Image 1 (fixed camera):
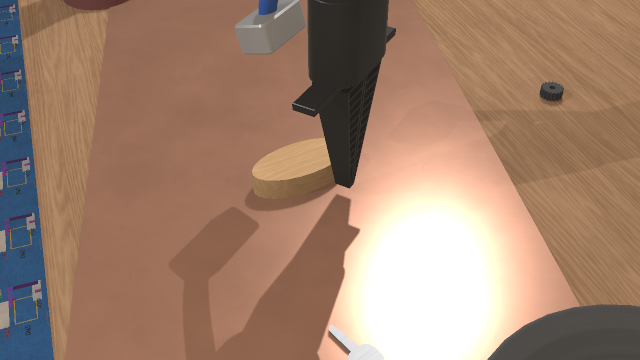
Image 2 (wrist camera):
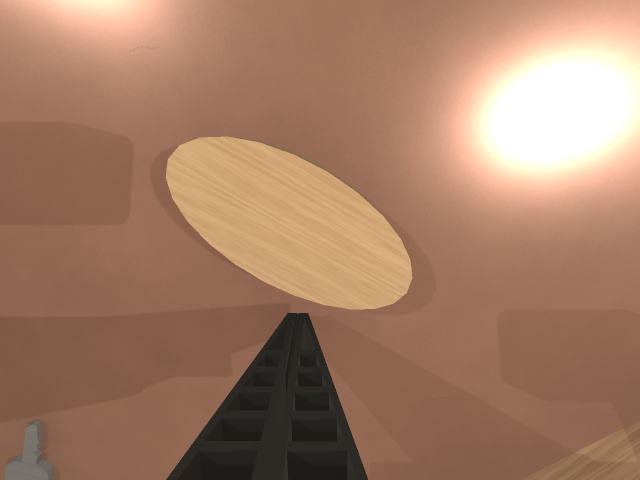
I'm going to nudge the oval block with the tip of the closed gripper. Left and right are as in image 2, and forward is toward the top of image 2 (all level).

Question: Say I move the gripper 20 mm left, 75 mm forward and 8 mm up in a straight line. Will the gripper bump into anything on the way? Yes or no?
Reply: Yes
